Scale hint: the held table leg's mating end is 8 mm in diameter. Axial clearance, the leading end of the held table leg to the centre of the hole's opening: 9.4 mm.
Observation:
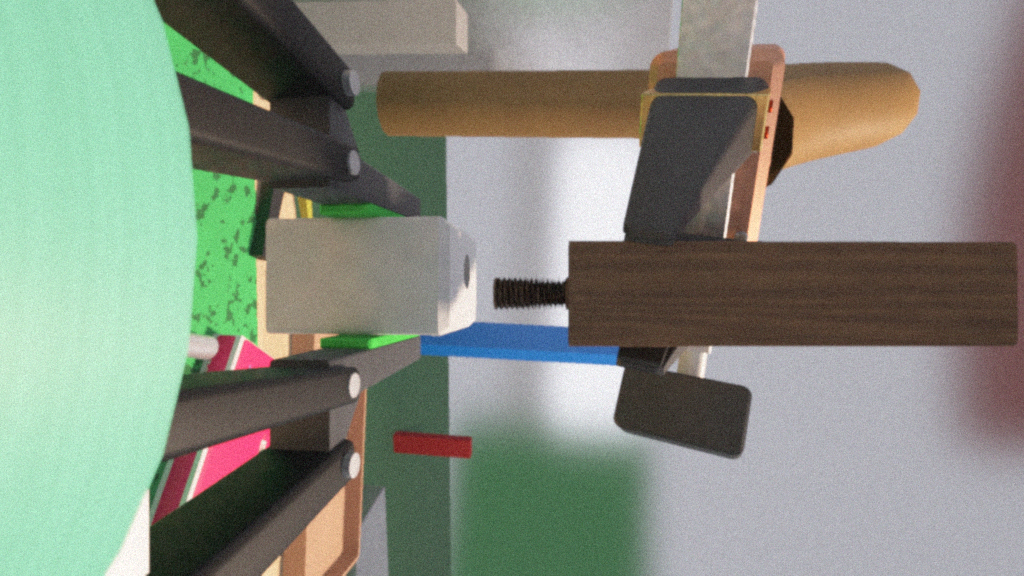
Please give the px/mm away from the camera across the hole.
0.7
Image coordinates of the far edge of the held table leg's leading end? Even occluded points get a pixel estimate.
[496, 293]
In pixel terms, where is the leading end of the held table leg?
[494, 293]
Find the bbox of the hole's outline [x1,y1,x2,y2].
[463, 254, 470, 289]
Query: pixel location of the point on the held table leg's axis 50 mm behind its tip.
[712, 293]
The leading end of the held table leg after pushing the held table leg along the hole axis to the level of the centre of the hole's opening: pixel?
[455, 293]
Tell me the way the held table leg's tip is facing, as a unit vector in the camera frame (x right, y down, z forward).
[-1.00, 0.00, 0.10]
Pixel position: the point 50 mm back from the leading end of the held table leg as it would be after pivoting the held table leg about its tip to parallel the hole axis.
[712, 293]
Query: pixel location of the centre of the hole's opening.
[467, 271]
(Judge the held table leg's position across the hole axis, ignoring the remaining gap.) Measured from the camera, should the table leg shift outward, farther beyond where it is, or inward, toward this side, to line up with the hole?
Outward
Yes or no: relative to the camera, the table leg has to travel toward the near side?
No
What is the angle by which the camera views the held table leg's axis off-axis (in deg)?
83°
